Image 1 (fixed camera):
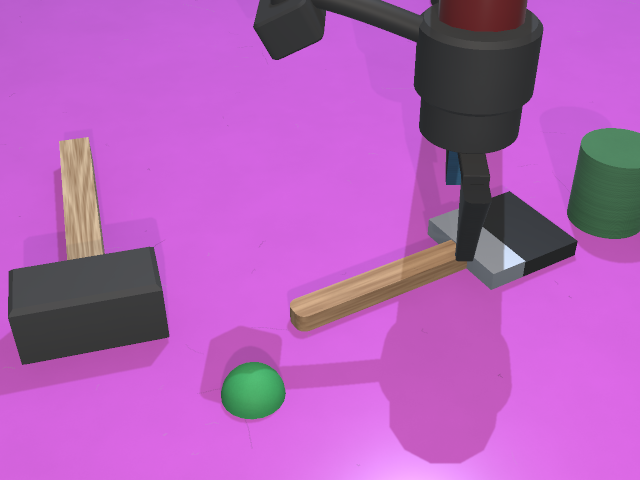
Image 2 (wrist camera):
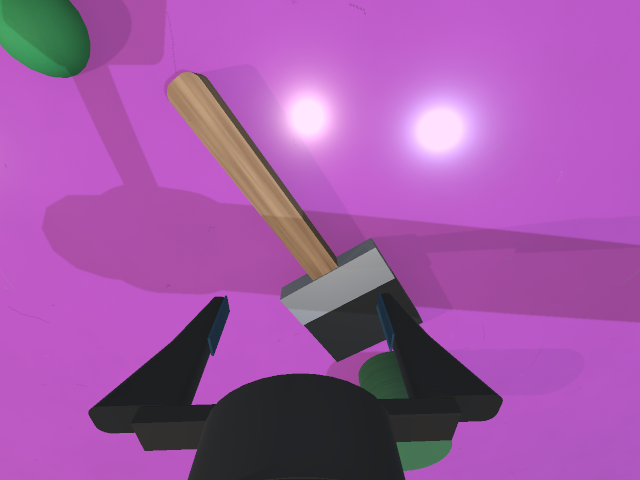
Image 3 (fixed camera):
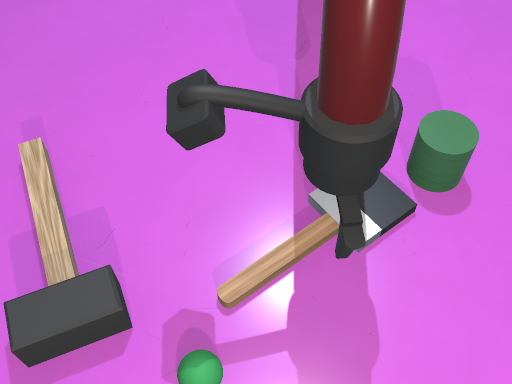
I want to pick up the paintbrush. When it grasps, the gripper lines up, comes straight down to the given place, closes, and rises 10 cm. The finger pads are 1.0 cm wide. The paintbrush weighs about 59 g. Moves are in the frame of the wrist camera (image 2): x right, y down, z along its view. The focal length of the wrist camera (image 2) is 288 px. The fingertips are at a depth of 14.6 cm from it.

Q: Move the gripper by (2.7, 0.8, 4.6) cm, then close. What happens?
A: A finger hits the paintbrush on the way in.

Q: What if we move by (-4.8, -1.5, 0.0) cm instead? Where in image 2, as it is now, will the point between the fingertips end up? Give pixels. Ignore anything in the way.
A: (208, 271)
